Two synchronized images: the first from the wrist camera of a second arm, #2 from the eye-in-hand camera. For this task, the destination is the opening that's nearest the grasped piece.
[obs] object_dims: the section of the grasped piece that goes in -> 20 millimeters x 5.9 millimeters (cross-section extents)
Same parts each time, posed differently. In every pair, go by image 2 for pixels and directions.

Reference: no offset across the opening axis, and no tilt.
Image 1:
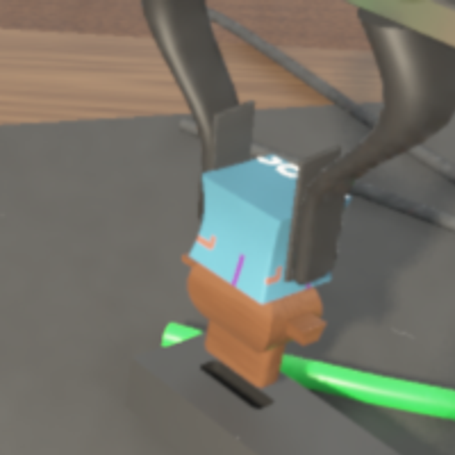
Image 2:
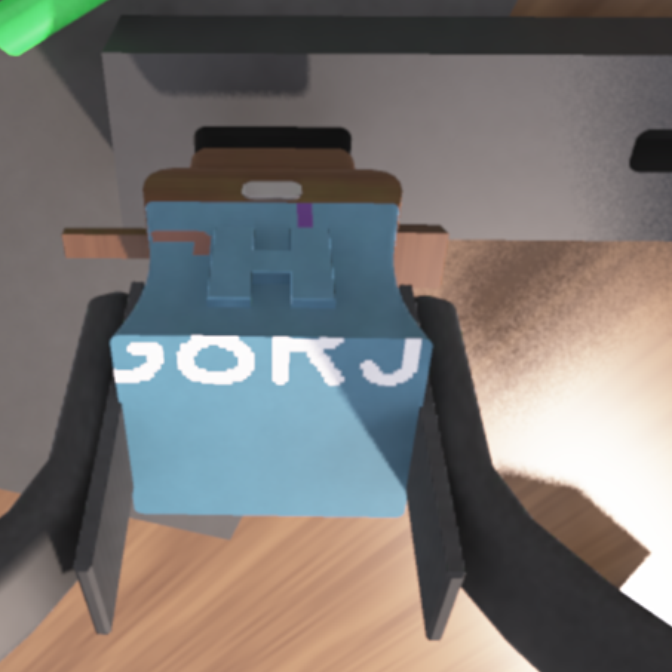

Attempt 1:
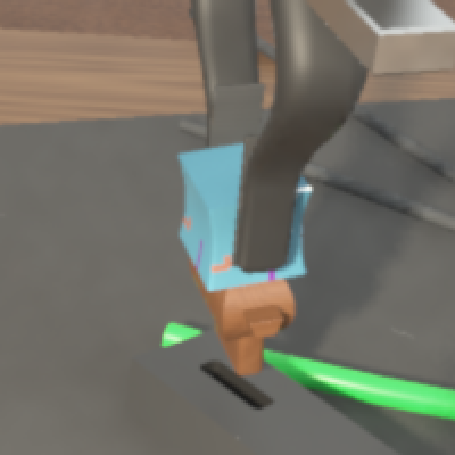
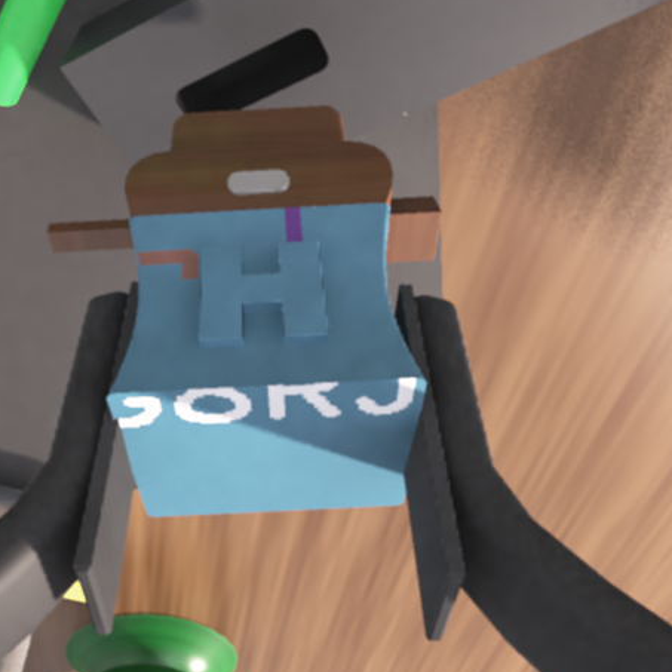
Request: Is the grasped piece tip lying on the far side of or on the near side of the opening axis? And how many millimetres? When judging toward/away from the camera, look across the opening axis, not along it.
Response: far side, 2 mm

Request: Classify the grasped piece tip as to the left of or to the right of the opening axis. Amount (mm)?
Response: right, 1 mm

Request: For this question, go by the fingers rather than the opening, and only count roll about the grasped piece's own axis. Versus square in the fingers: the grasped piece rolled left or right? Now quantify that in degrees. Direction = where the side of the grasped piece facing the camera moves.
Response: left, 2.6 deg
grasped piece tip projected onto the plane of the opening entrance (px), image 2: (258, 90)
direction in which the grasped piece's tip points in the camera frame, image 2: [-0.02, -0.72, 0.70]

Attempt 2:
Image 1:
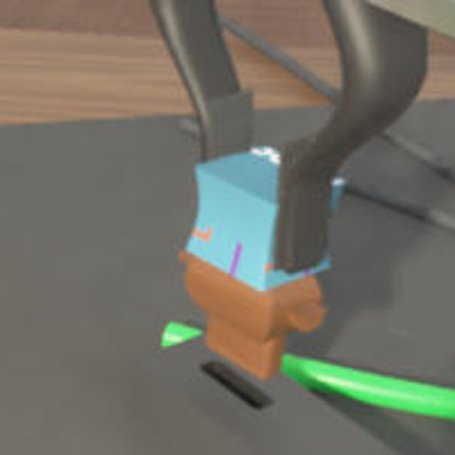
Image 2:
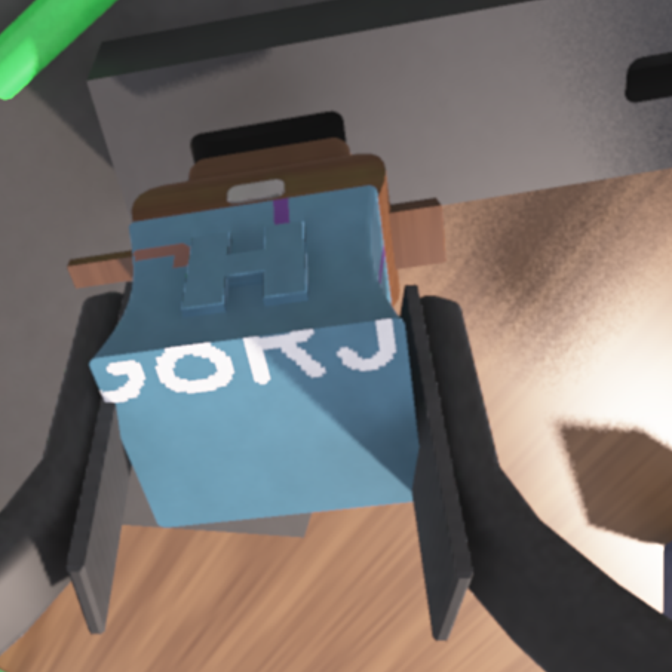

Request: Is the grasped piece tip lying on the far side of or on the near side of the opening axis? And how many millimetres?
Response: 0 mm

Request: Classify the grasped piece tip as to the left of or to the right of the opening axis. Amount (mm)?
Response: 0 mm

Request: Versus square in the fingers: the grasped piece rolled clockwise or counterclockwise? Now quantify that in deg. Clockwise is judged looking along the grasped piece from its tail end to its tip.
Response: counterclockwise, 10.9 deg
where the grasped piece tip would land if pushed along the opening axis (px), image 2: (268, 143)
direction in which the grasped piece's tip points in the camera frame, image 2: [0.02, -0.56, 0.83]

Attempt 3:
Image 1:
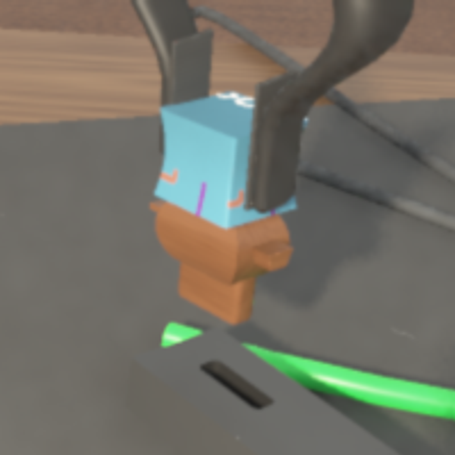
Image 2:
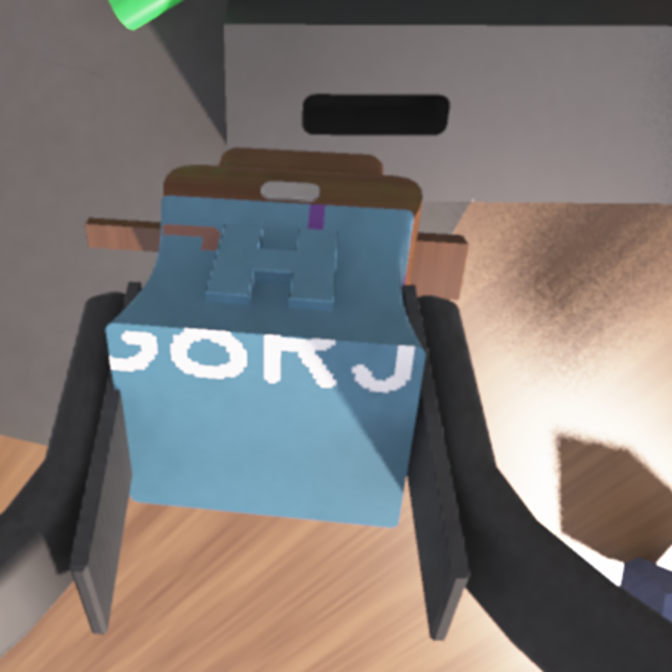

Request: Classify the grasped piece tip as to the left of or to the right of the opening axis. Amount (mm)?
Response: left, 11 mm

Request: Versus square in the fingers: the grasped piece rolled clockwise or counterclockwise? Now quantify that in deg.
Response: 0.0 deg
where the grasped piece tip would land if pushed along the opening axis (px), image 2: (298, 117)
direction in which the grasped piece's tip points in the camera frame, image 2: [0.12, -0.55, 0.82]
